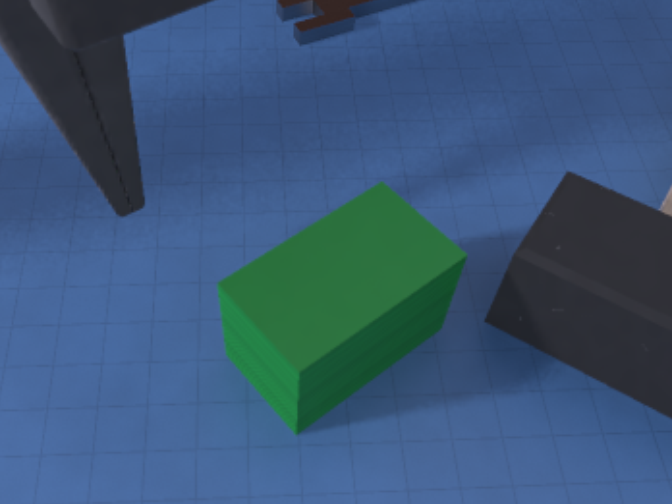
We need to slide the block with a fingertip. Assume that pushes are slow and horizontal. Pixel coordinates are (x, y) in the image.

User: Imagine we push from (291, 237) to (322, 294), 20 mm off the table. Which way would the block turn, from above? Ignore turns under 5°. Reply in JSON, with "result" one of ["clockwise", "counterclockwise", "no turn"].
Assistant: {"result": "no turn"}
